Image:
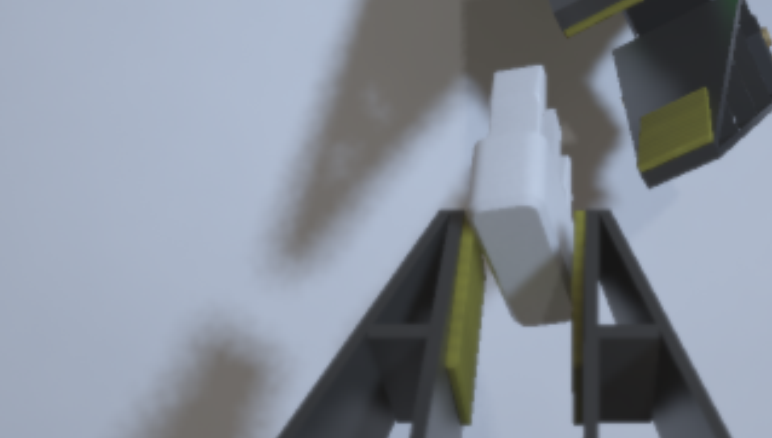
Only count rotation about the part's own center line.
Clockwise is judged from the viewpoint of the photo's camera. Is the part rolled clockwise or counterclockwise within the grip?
Counterclockwise
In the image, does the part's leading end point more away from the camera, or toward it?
Away
